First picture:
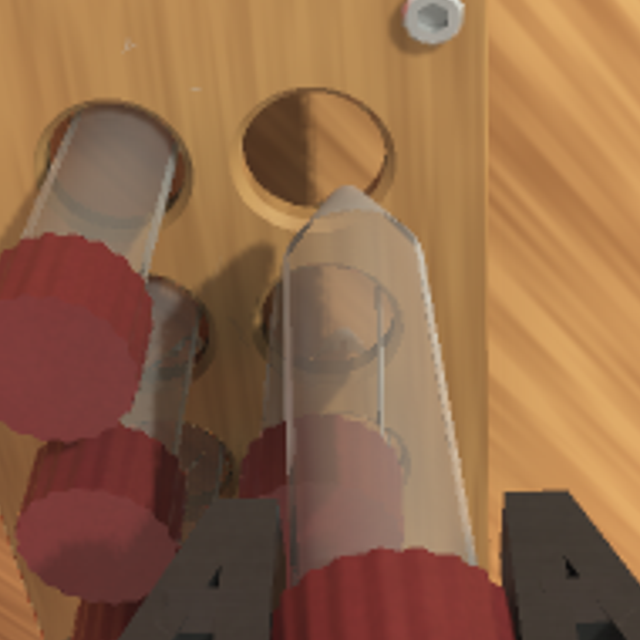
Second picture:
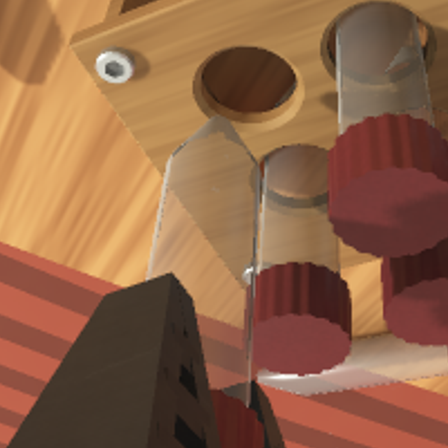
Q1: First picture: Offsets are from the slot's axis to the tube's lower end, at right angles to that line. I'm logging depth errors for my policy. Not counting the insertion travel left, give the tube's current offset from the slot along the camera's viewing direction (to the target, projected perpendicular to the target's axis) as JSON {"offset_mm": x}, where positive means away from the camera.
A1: {"offset_mm": -2.5}

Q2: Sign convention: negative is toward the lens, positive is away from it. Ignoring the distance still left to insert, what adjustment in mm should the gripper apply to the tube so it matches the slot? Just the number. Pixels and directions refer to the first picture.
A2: 2.5

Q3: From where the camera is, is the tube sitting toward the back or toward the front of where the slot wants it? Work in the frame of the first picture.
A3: front

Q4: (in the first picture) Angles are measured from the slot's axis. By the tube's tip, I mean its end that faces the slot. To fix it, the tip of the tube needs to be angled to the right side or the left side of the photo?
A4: It needs to be angled to the right side.

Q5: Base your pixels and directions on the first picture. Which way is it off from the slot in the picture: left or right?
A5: Right

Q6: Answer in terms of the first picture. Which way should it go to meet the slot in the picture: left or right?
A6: Left

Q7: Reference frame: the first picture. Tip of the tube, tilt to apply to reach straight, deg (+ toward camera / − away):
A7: -2°

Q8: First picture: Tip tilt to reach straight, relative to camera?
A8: 2° away from the camera.
